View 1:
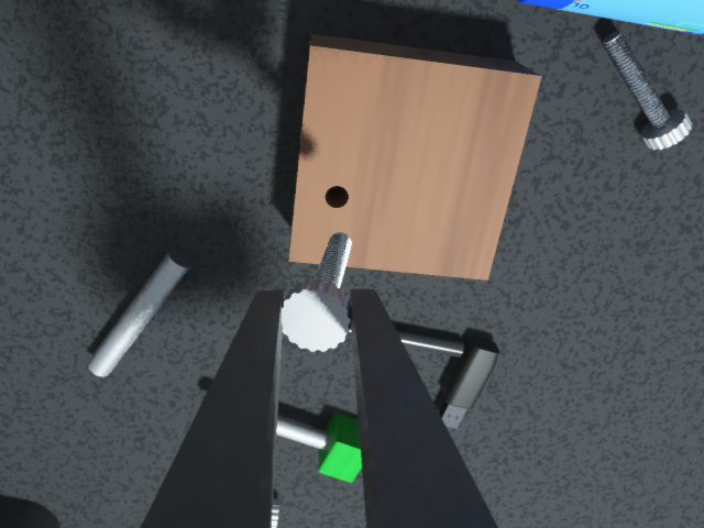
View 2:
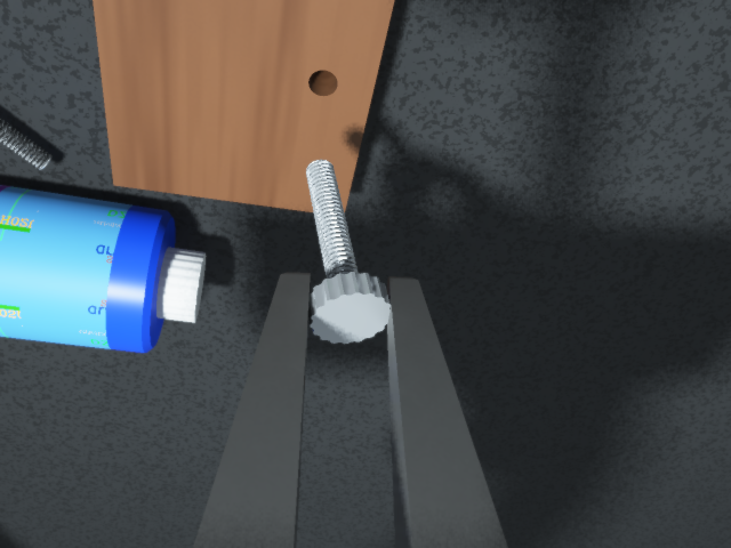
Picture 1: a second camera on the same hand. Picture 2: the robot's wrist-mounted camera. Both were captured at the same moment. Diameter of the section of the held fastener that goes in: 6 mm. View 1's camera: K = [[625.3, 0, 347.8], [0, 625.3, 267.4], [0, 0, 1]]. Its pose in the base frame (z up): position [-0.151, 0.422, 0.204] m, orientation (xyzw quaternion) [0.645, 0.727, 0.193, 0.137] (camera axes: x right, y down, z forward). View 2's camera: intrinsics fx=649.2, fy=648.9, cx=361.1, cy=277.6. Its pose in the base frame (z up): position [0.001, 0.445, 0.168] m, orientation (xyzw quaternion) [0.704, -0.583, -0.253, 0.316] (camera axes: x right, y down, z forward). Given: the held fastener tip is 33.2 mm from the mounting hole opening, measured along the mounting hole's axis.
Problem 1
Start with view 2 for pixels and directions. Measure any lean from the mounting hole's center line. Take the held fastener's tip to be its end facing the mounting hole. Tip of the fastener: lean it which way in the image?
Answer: Right
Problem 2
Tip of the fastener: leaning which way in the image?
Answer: Left
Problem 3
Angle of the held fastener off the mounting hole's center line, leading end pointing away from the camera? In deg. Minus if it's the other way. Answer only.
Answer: -1
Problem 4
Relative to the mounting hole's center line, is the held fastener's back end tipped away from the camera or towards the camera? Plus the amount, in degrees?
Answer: Away, 1°
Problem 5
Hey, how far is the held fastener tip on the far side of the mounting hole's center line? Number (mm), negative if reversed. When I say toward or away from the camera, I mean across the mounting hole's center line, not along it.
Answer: 0.3
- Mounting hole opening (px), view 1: x=336, y=197
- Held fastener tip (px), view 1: x=340, y=242
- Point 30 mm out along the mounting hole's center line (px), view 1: x=340, y=238
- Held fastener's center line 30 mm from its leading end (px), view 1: x=322, y=297
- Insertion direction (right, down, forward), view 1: [-0.05, -0.46, 0.89]
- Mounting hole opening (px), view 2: x=323, y=83
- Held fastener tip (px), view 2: x=319, y=169
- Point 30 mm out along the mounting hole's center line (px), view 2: x=319, y=159
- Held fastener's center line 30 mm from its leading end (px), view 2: x=342, y=276
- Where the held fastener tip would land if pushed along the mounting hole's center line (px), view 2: x=324, y=84
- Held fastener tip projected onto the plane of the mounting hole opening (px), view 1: x=336, y=196
